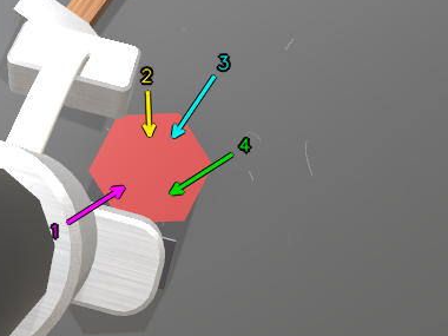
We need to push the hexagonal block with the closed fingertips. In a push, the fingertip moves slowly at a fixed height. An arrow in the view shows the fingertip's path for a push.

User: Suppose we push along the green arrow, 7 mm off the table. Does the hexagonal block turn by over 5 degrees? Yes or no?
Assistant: Yes
